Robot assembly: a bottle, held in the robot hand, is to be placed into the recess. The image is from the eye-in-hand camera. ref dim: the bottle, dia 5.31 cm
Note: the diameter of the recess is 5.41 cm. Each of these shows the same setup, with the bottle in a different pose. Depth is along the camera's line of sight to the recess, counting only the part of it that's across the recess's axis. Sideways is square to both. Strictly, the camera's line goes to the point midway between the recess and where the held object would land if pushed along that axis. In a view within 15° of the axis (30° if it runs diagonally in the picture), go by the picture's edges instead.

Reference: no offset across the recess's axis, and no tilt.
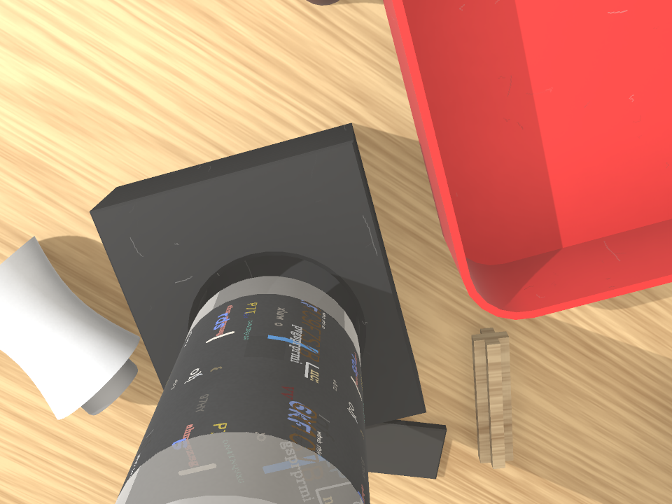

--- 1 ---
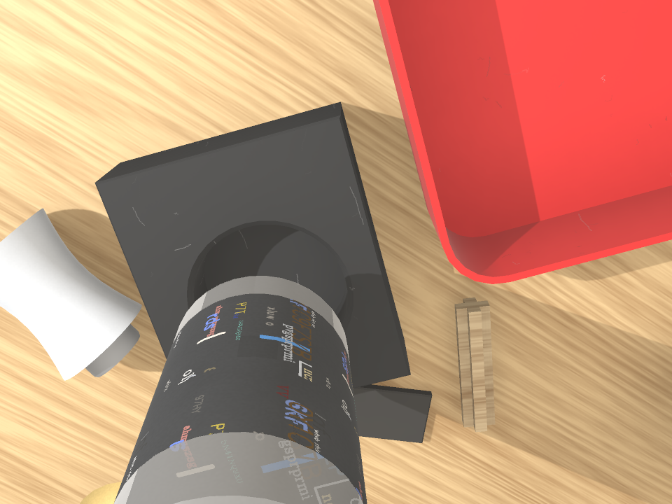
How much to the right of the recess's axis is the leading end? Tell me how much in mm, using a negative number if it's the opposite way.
1.0
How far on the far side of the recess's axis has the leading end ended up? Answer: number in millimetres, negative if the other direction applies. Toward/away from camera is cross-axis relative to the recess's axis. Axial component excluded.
3.9
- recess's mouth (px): (270, 299)
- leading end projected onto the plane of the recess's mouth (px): (270, 310)
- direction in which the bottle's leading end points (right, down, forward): [-0.04, -0.35, 0.93]
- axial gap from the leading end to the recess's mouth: 30.0 mm

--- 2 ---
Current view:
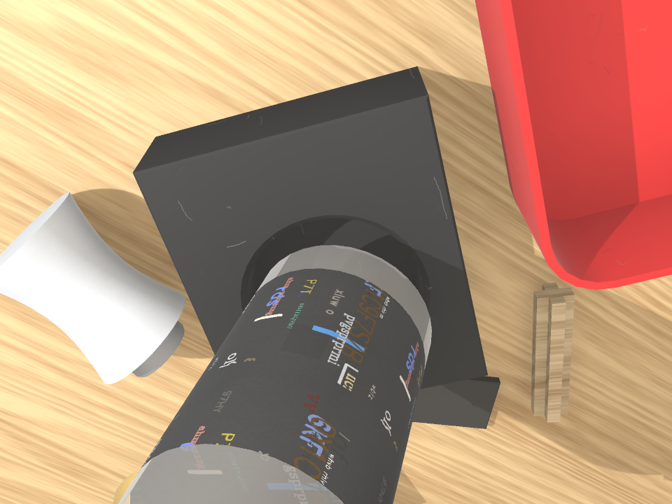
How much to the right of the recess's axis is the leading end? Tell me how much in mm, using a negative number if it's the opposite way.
2.6
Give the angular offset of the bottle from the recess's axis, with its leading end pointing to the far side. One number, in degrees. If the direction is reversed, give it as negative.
-1
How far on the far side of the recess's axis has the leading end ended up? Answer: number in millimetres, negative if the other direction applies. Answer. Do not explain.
2.2
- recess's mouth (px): (335, 299)
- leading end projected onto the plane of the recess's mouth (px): (343, 305)
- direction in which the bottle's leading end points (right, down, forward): [0.26, -0.49, 0.83]
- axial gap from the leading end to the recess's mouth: 7.3 mm

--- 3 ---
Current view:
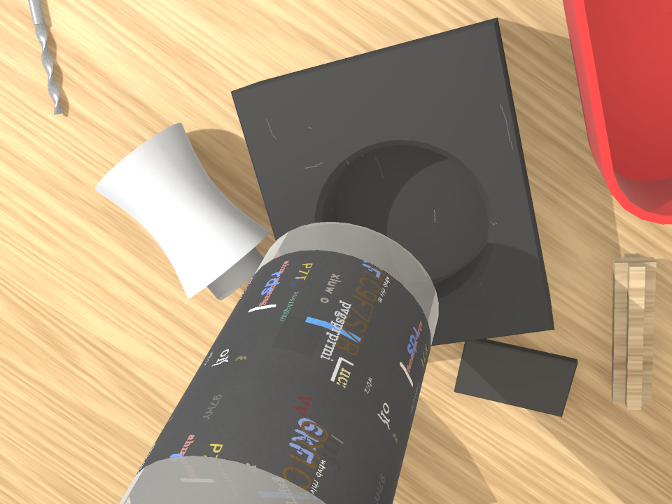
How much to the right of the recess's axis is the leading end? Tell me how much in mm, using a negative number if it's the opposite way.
-5.8
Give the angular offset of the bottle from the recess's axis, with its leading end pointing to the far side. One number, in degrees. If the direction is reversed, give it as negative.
-17
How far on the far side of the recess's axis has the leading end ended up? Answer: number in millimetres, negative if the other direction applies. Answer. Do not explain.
14.3
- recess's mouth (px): (402, 229)
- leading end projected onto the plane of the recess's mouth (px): (367, 258)
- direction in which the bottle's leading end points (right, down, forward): [0.27, -0.59, 0.76]
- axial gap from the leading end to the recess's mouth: 29.4 mm

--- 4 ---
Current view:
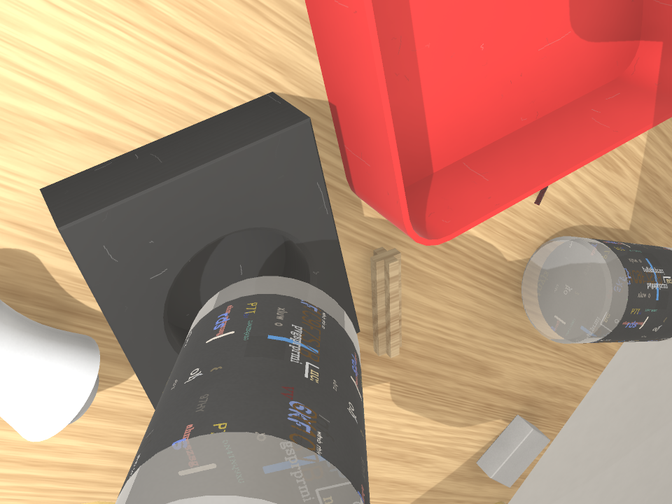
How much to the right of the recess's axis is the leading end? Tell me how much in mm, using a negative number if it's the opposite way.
-2.3
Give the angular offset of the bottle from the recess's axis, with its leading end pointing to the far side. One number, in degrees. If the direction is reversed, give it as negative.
24
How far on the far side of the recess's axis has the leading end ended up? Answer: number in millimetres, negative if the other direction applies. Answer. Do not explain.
-4.8
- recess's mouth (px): (244, 301)
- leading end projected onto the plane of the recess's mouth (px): (232, 297)
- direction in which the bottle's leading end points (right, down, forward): [0.00, -0.35, 0.94]
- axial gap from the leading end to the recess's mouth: 33.6 mm

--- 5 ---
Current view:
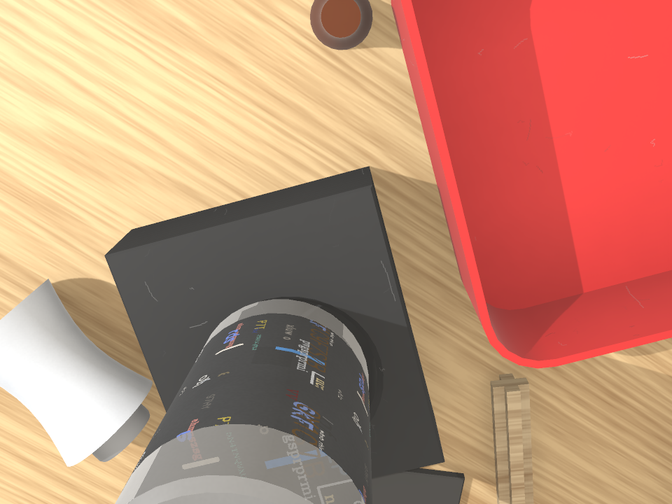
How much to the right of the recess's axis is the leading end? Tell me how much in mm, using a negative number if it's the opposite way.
-2.9
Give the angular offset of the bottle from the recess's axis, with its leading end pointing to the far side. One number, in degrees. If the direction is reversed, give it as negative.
3
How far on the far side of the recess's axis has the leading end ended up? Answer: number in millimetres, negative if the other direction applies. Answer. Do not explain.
-2.6
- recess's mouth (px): (292, 381)
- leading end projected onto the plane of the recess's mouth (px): (284, 372)
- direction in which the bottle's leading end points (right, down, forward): [0.03, -0.25, 0.97]
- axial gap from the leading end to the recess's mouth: 3.4 mm

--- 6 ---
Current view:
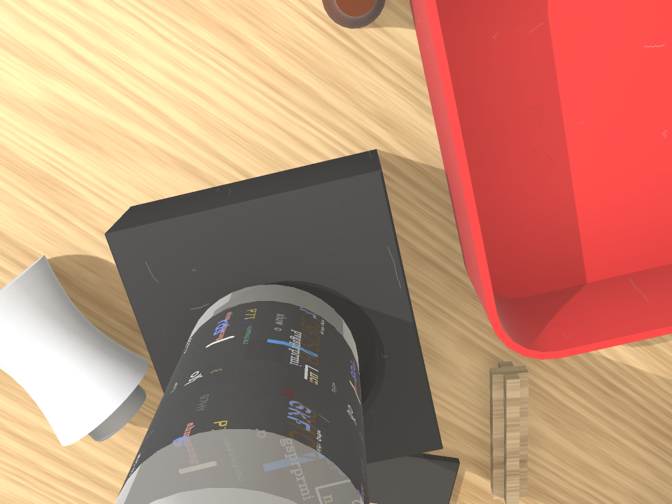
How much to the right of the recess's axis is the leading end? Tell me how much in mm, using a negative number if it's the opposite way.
-6.5
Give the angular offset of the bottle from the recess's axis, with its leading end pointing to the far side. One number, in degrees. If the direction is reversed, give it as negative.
2
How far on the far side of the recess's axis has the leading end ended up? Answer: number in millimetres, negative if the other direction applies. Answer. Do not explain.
-1.7
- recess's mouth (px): (293, 365)
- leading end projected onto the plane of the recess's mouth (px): (273, 358)
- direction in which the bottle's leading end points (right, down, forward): [-0.01, -0.31, 0.95]
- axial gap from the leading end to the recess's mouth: 2.2 mm

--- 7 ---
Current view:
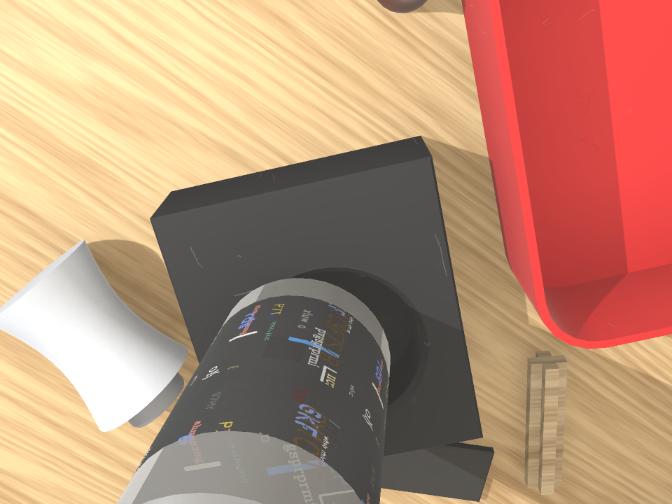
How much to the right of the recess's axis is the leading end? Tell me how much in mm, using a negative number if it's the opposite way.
-9.7
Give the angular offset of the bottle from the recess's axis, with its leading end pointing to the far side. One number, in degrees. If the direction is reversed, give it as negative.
1
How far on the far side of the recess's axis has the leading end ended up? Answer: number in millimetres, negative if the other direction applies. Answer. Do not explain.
-0.5
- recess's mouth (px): (336, 352)
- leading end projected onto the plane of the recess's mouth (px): (305, 350)
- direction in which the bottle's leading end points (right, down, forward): [0.11, -0.34, 0.93]
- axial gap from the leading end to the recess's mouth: 2.9 mm
